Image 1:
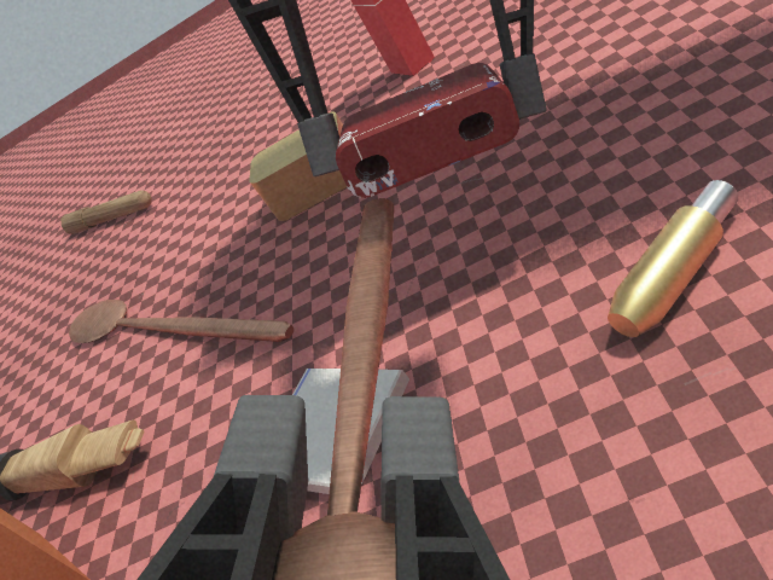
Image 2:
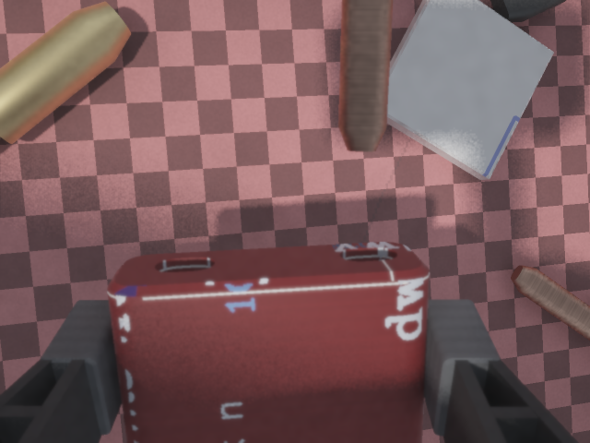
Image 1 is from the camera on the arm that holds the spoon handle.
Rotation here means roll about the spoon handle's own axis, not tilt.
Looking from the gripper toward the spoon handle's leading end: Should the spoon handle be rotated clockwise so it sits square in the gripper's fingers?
yes
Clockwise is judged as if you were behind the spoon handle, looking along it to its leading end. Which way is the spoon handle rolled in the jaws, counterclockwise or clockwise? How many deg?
counterclockwise, 13°
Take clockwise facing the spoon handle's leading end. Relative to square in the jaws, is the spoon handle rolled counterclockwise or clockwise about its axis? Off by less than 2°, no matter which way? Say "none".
clockwise
